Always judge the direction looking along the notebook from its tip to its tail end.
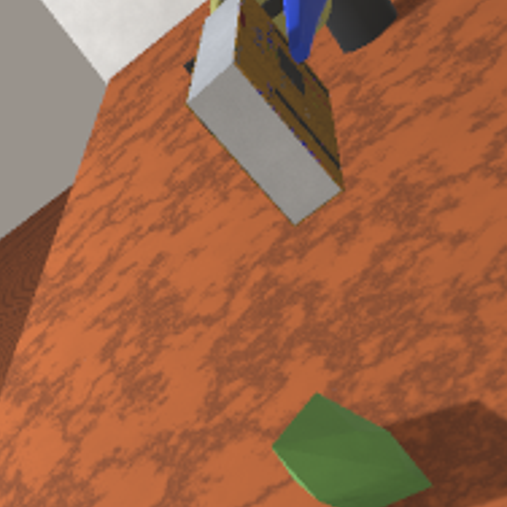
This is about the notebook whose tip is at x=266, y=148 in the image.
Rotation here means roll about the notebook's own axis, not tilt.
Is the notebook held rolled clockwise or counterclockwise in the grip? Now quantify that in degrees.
counterclockwise, 5°

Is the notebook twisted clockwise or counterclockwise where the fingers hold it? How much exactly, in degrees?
counterclockwise, 5°
